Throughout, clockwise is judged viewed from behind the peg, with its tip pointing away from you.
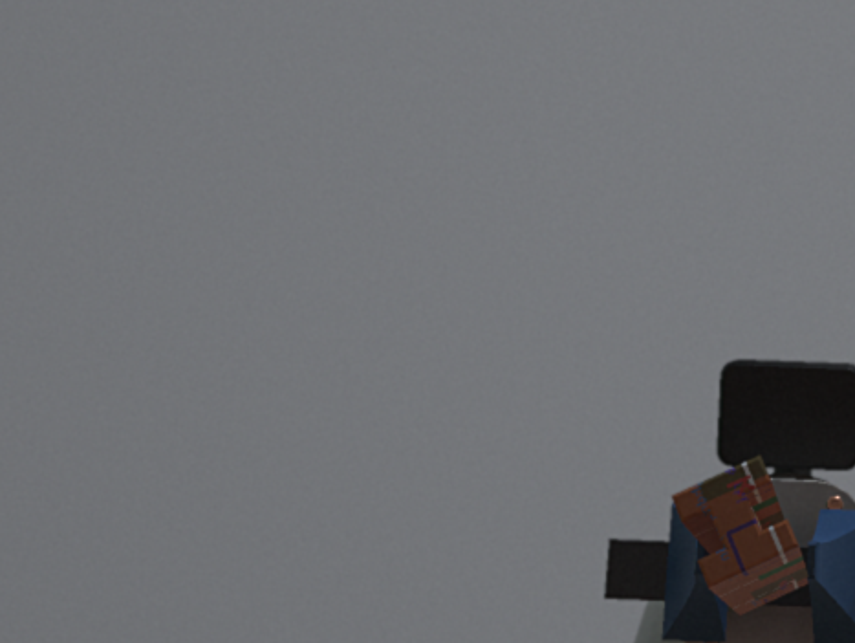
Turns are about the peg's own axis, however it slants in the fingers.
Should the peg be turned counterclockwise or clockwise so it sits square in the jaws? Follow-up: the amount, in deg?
27° counterclockwise
